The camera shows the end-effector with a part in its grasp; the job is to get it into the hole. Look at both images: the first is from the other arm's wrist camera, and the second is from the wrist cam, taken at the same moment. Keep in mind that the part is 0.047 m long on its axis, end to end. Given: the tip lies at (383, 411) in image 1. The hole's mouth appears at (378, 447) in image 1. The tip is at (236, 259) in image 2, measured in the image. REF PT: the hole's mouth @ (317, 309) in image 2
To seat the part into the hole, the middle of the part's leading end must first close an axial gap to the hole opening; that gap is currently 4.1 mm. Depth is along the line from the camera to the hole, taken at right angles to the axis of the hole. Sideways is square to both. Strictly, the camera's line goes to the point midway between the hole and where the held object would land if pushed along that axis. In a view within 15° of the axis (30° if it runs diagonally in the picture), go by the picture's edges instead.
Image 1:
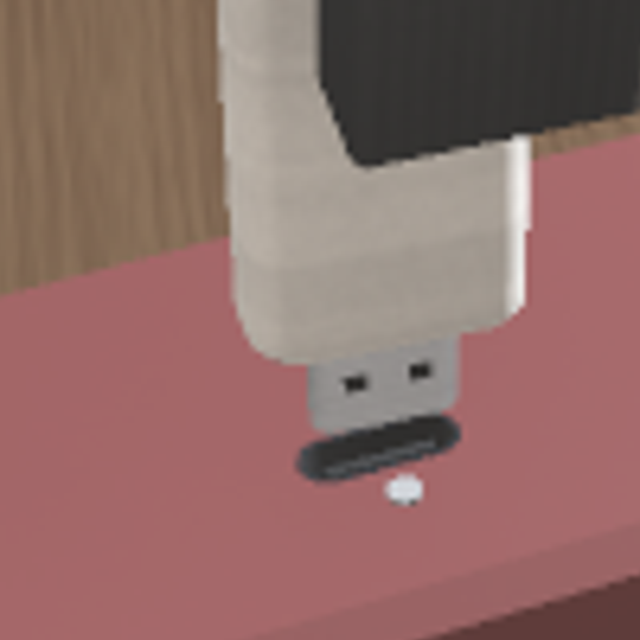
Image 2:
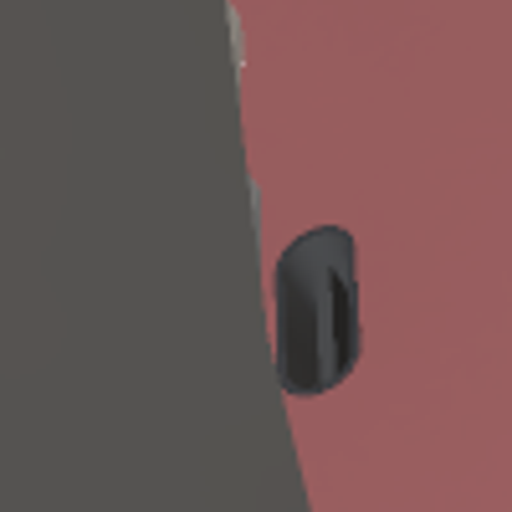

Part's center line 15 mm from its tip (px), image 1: (377, 183)
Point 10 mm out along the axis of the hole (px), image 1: (368, 306)
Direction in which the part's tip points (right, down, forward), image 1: [-0.04, 0.76, 0.65]
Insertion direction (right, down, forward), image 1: [-0.01, 0.74, 0.67]
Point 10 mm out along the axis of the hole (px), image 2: (213, 154)
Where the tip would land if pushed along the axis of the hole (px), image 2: (278, 321)
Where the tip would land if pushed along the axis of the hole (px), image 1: (387, 468)
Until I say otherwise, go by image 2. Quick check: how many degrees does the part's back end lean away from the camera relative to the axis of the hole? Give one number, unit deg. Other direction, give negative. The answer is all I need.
-2.3
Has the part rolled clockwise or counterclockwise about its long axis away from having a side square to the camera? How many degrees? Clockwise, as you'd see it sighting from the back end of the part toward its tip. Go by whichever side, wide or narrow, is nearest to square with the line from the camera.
Clockwise, 25.9°
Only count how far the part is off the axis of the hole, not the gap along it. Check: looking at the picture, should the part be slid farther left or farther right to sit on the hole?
Farther right
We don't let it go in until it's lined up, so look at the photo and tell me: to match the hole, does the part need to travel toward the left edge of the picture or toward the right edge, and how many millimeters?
Toward the right edge, 2 mm
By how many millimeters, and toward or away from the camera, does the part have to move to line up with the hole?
1 mm toward the camera.
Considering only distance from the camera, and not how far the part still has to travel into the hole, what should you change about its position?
Move it closer to the camera
